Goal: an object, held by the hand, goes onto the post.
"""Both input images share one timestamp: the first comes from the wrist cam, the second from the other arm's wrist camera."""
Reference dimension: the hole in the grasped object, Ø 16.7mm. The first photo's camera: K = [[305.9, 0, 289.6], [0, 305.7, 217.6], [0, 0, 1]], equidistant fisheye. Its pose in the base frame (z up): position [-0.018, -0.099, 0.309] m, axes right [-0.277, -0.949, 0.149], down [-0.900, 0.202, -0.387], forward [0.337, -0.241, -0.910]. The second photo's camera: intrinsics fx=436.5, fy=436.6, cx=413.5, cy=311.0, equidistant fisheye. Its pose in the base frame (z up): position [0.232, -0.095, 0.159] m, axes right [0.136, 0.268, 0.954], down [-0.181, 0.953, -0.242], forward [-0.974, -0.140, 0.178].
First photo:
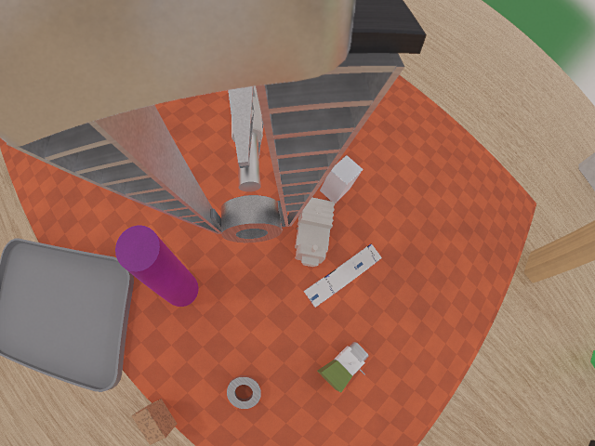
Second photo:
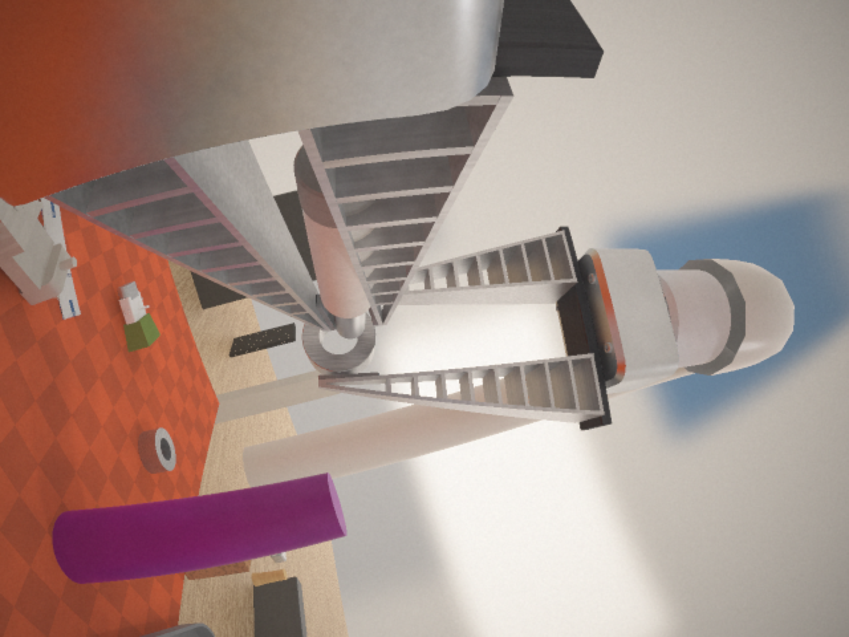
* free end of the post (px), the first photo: [249, 186]
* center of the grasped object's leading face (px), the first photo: [250, 207]
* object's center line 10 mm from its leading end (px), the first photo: [251, 225]
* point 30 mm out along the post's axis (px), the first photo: [253, 240]
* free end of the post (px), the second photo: [350, 324]
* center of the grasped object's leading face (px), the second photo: [338, 335]
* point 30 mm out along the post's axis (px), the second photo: [352, 345]
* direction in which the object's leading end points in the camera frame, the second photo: [0.11, -0.35, -0.93]
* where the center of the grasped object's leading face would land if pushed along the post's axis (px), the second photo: [337, 328]
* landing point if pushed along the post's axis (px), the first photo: [249, 191]
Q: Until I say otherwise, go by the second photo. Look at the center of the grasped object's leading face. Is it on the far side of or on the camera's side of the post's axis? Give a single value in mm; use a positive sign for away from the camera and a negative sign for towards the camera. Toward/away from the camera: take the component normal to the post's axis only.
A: -0.7
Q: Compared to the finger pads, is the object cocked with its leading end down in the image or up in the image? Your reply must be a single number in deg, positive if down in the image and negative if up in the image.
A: 0.0
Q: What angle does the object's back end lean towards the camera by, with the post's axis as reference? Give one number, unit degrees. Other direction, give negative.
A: 0.0
